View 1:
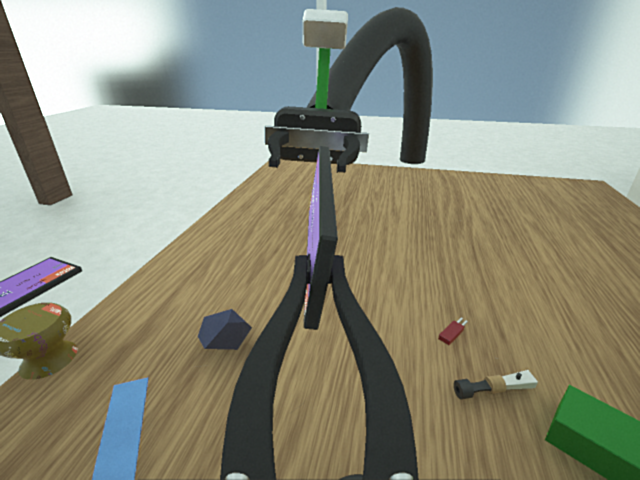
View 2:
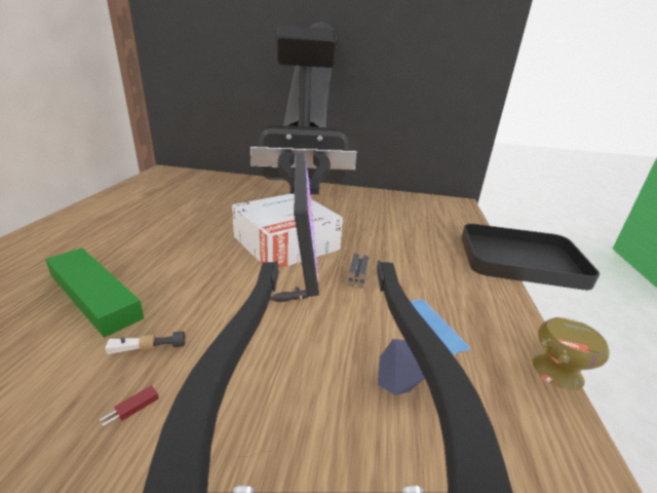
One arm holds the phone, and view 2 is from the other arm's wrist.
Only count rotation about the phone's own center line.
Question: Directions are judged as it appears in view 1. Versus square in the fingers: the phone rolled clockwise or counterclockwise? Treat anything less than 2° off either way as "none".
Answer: clockwise
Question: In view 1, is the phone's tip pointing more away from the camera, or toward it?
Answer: away
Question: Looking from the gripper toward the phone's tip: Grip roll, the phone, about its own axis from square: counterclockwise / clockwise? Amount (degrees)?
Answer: clockwise, 9°
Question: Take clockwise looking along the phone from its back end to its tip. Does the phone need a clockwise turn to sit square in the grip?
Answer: no
